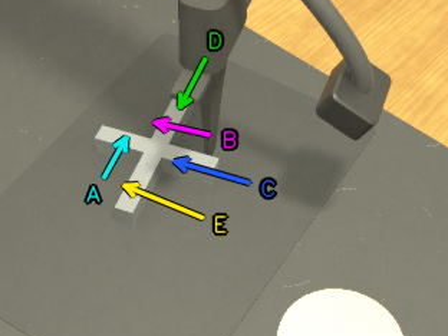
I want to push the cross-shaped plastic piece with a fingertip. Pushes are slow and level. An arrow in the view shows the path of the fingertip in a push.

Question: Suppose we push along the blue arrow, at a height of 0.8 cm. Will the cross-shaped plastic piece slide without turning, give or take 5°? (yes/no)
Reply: yes

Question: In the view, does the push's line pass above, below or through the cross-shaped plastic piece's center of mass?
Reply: Through it

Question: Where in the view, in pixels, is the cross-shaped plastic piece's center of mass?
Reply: (156, 155)

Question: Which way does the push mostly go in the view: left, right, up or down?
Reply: left

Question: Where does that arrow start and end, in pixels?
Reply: From (248, 182) to (175, 161)
